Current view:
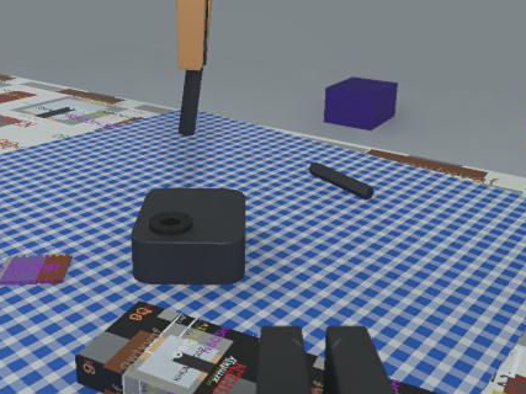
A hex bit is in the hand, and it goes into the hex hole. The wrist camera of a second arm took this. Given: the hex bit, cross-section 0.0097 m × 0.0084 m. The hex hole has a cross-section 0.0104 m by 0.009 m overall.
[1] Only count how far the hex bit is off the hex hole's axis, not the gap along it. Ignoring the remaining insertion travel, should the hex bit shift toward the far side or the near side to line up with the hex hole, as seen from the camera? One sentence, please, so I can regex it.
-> It should shift toward the near side.
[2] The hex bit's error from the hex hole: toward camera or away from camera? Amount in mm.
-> Away from camera, 42 mm.
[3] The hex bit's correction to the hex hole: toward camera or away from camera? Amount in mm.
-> Toward camera, 42 mm.
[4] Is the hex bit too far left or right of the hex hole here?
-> right
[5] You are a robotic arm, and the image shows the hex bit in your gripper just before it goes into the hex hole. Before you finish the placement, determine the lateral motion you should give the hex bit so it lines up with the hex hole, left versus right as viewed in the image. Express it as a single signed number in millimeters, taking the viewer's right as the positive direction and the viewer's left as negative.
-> -9 mm
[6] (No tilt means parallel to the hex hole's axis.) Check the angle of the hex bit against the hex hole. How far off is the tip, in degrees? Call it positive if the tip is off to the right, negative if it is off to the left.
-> -7.6°
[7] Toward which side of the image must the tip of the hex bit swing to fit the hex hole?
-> Right
